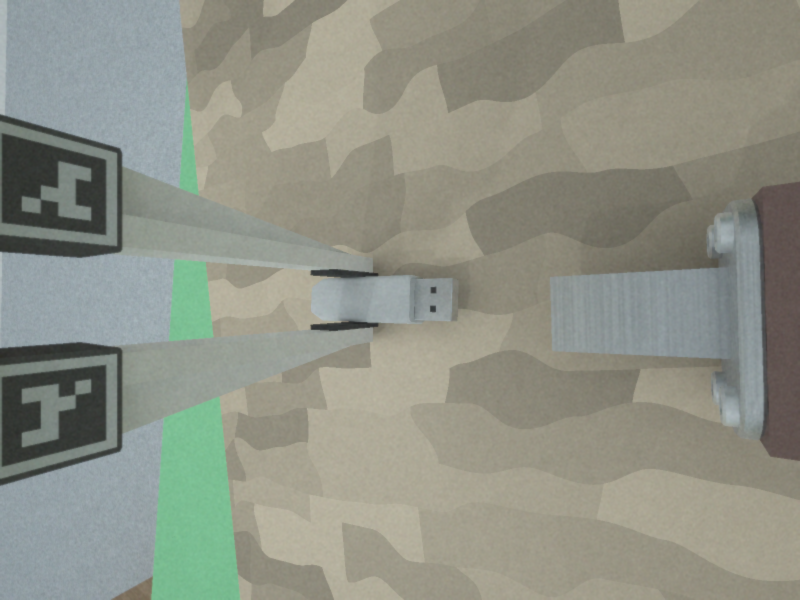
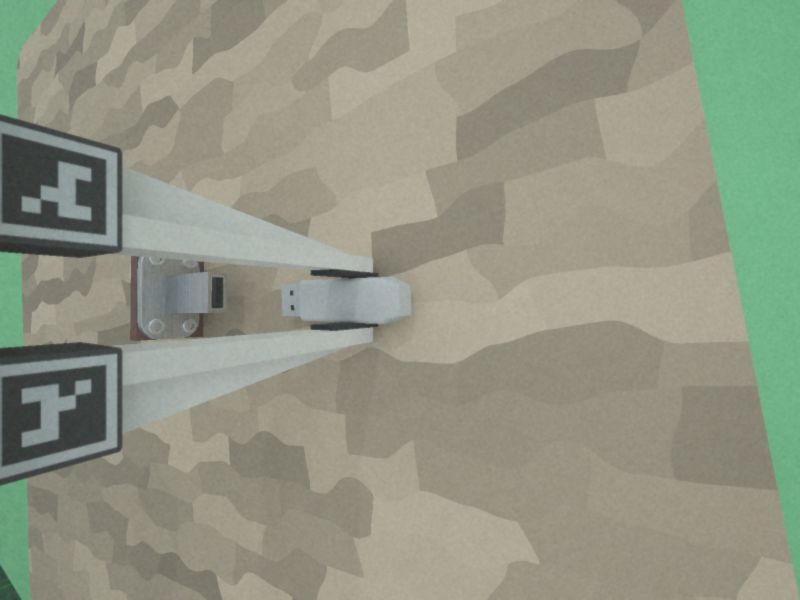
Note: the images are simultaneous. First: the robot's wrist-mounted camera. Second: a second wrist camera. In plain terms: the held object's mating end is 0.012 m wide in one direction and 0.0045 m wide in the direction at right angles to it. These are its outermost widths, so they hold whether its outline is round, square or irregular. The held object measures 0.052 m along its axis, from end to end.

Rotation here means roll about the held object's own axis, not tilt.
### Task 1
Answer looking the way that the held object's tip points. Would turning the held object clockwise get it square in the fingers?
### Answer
Yes

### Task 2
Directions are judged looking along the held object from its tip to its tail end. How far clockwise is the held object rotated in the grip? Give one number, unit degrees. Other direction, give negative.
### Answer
3
